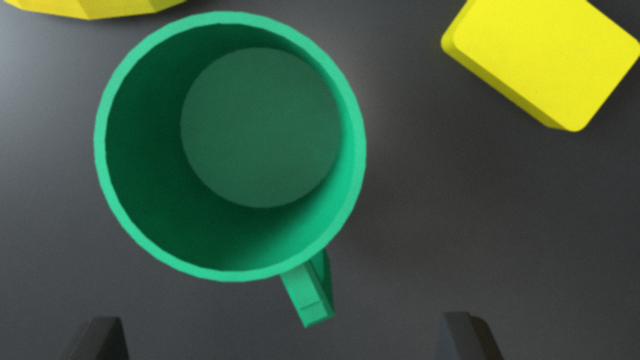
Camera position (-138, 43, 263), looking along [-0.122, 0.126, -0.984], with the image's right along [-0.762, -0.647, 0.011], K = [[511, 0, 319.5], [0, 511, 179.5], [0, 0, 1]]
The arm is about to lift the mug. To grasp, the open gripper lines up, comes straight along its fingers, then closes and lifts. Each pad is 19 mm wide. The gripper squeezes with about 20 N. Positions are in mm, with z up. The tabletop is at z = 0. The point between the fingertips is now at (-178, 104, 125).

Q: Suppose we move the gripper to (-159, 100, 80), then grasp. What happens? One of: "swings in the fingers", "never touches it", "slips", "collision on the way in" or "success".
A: success

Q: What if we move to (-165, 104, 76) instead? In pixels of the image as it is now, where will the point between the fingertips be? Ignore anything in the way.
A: (264, 261)

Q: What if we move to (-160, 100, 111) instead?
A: (249, 278)

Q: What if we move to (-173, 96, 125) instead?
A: (287, 313)

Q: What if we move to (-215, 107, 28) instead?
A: (350, 295)
